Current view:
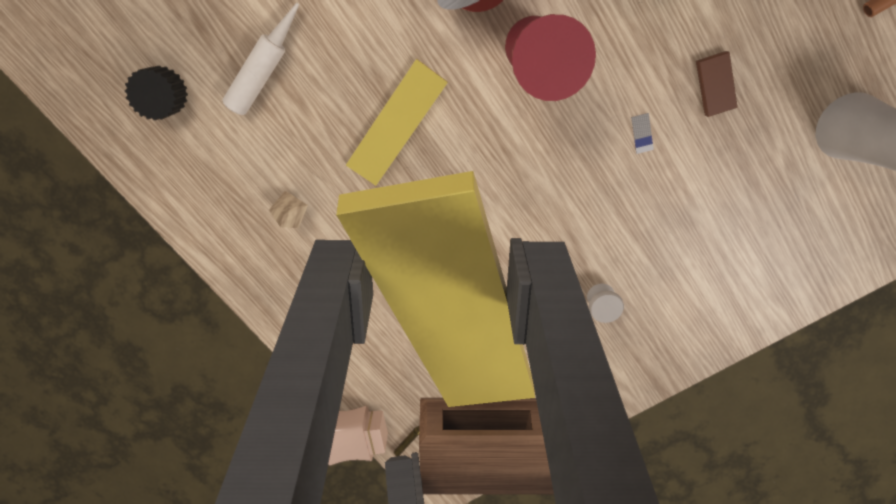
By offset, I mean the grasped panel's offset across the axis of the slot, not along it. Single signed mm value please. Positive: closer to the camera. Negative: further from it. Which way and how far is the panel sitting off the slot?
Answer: -2.4

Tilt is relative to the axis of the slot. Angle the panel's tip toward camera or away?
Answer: toward

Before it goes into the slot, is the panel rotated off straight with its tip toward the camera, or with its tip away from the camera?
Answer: It's rotated with its tip away from the camera.

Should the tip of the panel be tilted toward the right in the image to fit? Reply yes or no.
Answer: no
